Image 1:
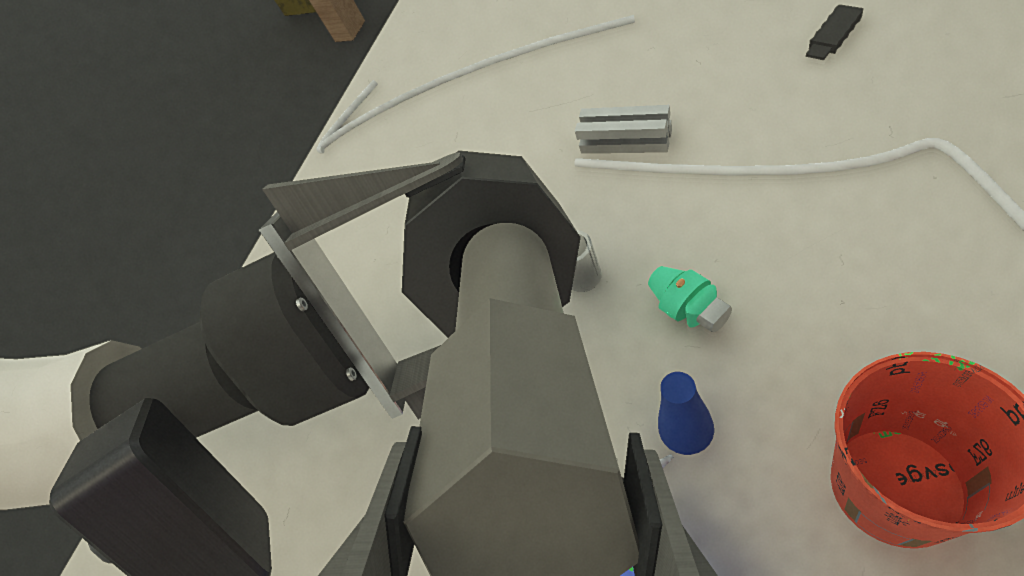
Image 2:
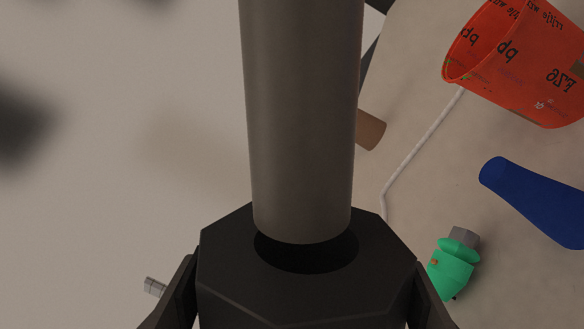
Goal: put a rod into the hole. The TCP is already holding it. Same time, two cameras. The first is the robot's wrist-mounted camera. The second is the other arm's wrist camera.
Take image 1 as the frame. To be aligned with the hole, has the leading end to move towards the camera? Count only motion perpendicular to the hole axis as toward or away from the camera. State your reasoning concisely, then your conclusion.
Image 1: leading end at (506, 264), hole at (494, 266)
Image 2: leading end at (301, 214), hole at (306, 240)
Let g be the gap along the axis, d the offset away from image 1's camera, and s the offset to the right in image 1
s ≈ 4.3 mm
In image 1 it looks 0.0 mm out along the axis: 0.39 g + 0.92 d - 0.02 s = 0.0
In image 2 it looks 8.1 mm out along the axis: 0.84 g - 0.11 d + 0.53 s = 8.1
Solving: g = 6.6 mm, d = -2.7 mm
Final answer: No

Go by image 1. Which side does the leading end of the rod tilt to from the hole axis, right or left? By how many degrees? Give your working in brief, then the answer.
Leading end at (506, 264)
50 mm back along its center line: (511, 333)
If it were straight, that would be at (523, 332)
The difference has a component of 12.5 px left
At about 3.62 px/mm, that's 12.5 / 3.62 = 3.5 mm
Its rear end leans asin(3.5 / 50) = 4° that way, so its leading end points right
Final answer: Right, 4°

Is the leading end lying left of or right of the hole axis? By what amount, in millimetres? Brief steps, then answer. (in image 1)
Leading end at (506, 264), hole at (494, 266)
Gap along the axis ≈ 6.6 mm
Pushed straight in, it lands at (504, 257)
Its miss has a component of 11.7 px right
Scale that way ≈ 2.75 px/mm
Offset = 11.7 / 2.75 = 4.3 mm
Final answer: Right, 4.3 mm
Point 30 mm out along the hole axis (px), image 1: (502, 302)
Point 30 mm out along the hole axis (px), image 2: (309, 149)
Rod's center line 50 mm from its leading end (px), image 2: (301, 49)
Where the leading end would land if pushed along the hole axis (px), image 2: (301, 232)
